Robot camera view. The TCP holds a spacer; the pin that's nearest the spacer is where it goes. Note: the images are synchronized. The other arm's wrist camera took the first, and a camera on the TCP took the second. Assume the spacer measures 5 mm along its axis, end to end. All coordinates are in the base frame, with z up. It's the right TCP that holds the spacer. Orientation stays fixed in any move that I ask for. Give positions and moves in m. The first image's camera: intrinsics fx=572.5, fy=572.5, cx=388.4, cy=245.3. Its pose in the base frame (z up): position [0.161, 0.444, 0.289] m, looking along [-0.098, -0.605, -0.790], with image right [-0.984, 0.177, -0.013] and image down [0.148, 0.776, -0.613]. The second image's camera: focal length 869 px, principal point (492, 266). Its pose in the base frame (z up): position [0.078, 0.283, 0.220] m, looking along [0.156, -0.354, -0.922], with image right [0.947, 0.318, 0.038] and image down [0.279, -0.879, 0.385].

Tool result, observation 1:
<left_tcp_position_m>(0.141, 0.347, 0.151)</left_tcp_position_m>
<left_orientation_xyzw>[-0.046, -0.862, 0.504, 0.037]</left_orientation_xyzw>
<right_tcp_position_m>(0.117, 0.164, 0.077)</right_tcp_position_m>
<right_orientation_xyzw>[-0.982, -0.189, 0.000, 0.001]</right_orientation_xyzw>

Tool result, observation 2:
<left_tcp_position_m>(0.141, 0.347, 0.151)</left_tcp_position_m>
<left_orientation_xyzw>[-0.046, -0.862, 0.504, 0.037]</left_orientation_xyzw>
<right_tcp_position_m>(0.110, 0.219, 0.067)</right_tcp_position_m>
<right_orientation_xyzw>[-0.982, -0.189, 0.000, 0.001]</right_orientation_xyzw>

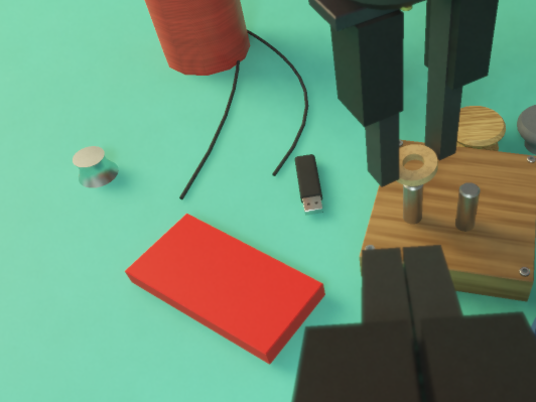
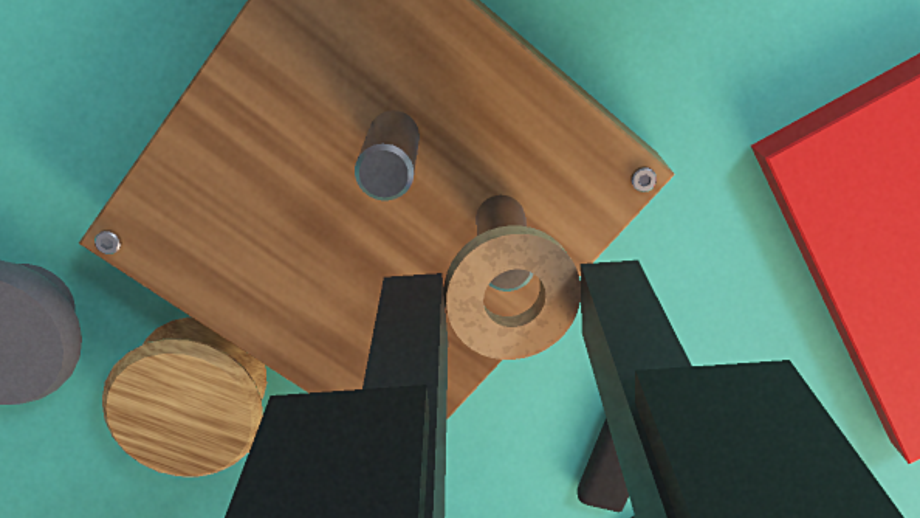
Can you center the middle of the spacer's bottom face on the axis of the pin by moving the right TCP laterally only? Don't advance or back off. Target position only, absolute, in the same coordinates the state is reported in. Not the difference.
(0.110, 0.219, 0.067)
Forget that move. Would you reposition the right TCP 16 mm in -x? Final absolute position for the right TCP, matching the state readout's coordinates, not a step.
(0.094, 0.219, 0.067)
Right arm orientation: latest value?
[-0.982, -0.189, 0.000, 0.001]
